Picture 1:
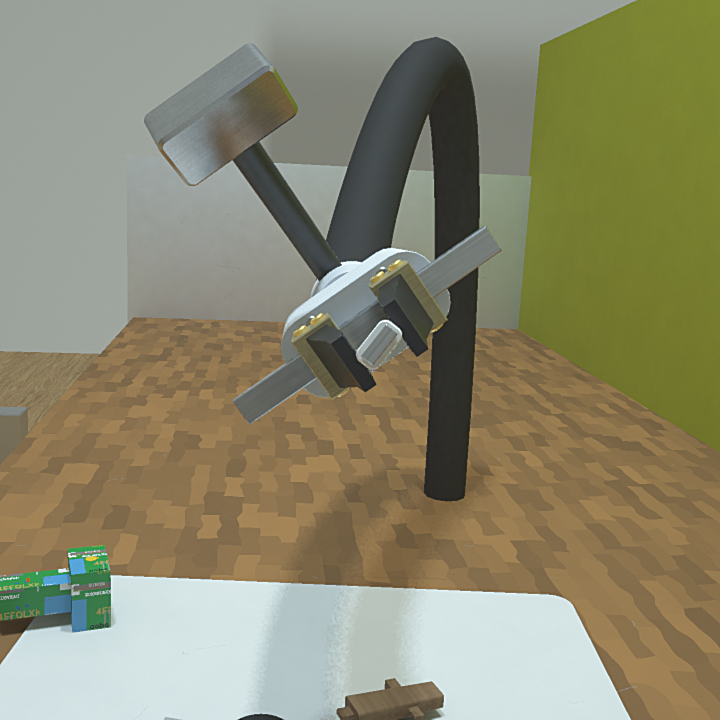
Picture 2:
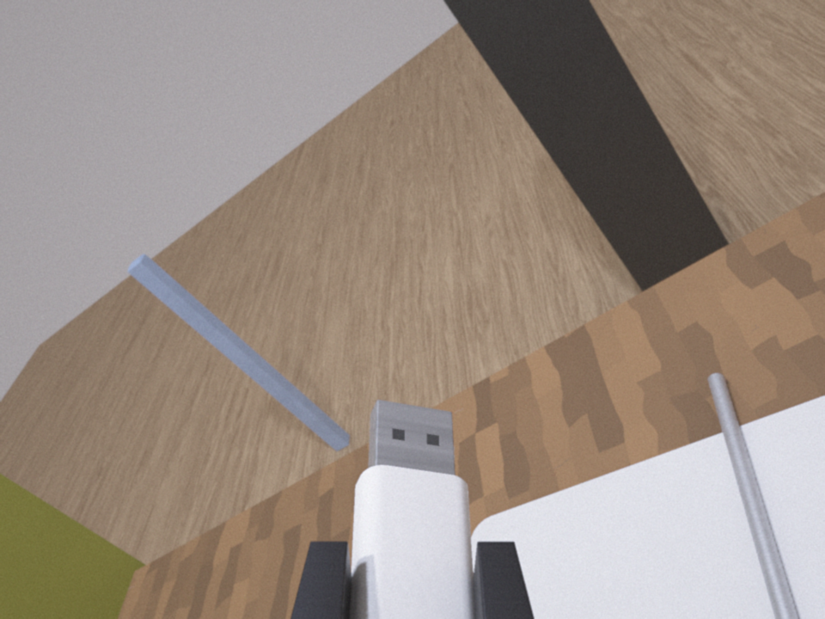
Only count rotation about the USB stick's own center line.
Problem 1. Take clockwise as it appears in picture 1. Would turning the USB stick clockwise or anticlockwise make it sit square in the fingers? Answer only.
clockwise
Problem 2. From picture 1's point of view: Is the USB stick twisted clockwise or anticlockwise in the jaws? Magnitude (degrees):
anticlockwise, 17°
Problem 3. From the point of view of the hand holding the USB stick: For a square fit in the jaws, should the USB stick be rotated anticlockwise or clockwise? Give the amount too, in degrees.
anticlockwise, 17°
